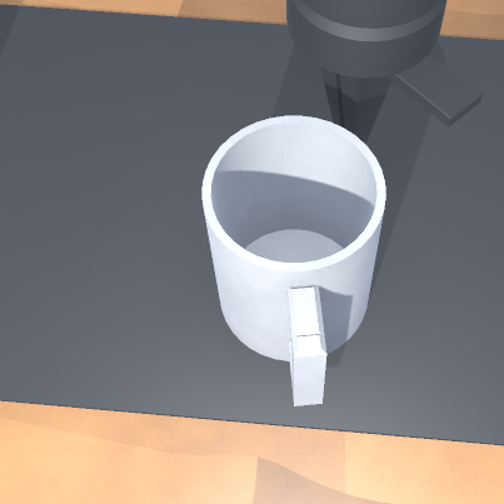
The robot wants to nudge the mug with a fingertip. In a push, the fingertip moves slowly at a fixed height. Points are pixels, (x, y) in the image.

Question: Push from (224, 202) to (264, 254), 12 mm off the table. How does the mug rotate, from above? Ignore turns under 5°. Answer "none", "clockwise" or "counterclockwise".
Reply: none
